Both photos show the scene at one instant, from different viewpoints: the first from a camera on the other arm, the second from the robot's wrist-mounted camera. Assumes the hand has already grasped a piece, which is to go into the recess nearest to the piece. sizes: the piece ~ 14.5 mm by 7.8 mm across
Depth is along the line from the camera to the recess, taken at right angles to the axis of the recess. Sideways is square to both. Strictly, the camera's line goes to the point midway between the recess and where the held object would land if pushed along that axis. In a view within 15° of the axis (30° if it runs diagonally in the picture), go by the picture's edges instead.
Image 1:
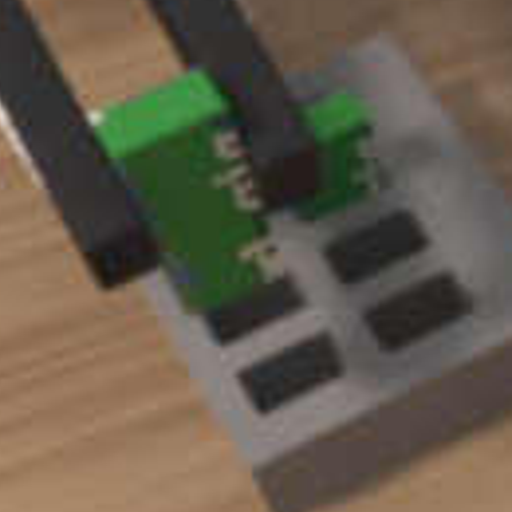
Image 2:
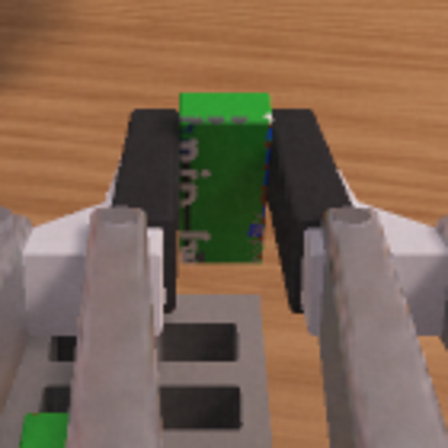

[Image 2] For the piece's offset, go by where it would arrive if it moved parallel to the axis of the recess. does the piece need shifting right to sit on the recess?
no

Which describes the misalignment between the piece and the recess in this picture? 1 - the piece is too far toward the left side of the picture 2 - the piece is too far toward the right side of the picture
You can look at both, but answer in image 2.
2
